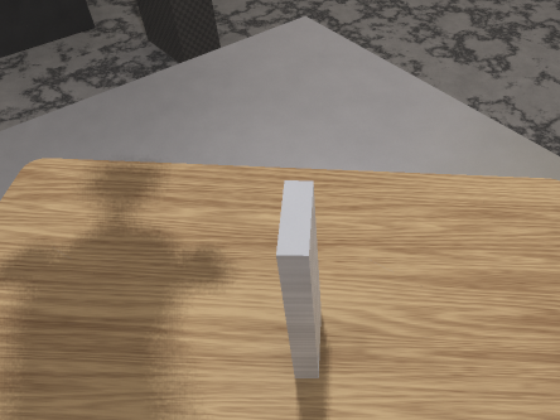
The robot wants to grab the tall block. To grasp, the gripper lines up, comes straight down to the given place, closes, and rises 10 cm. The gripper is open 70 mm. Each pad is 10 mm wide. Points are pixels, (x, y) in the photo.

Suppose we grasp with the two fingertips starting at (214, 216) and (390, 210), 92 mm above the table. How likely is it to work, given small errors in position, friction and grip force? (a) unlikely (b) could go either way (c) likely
b
